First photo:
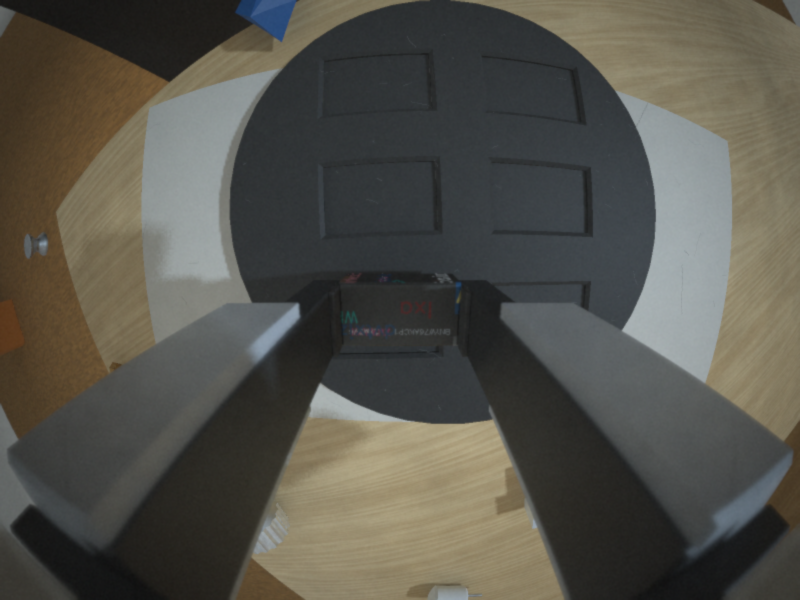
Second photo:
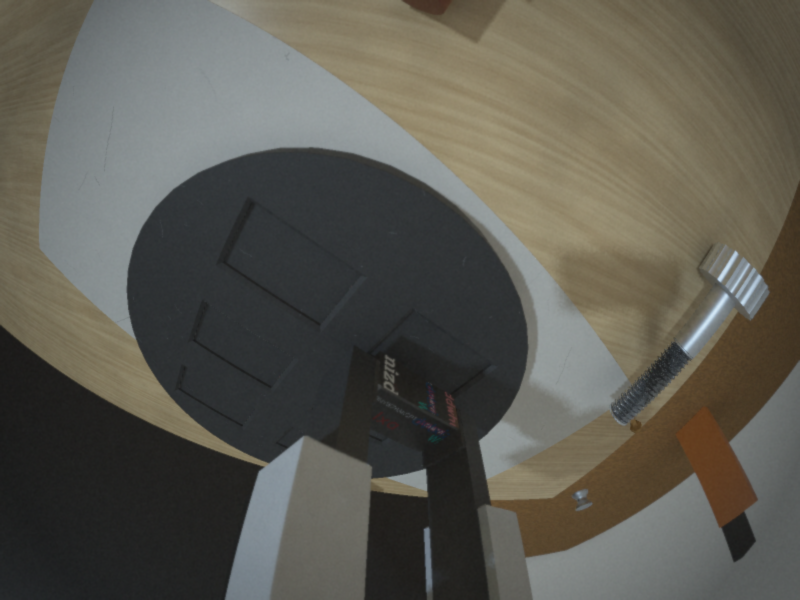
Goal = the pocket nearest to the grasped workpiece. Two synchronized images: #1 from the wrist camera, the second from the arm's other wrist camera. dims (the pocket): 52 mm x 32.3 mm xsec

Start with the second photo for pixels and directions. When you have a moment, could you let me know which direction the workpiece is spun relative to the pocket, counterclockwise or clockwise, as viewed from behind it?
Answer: Clockwise
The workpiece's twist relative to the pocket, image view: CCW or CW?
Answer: CW
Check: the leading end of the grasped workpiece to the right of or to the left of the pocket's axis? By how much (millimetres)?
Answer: Left, 14.8 mm
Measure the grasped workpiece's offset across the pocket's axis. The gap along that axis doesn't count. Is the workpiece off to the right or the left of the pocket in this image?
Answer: The left
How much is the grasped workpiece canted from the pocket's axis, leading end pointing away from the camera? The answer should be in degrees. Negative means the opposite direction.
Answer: 2
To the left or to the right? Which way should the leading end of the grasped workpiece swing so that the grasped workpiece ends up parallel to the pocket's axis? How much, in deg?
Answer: Right, 1°
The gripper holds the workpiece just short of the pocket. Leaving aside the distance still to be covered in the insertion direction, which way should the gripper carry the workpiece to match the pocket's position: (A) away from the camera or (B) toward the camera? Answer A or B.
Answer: B
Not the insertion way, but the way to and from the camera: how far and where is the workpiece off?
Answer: 4.2 mm too far from the camera
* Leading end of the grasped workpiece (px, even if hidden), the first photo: (399, 301)
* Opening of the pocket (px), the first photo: (384, 323)
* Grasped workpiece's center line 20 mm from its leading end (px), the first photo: (399, 315)
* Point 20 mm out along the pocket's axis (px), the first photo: (381, 337)
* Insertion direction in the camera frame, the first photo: [0.02, -0.22, 0.98]
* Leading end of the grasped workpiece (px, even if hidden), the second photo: (401, 389)
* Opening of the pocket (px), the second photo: (432, 363)
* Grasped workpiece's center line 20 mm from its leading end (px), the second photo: (401, 423)
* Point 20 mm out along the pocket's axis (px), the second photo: (435, 395)
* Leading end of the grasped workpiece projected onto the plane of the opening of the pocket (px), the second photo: (401, 370)
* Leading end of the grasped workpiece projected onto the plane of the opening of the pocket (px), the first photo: (400, 295)
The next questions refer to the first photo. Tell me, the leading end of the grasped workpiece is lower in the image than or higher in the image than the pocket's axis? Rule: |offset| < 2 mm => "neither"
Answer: Higher
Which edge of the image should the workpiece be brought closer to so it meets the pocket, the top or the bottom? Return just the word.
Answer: bottom
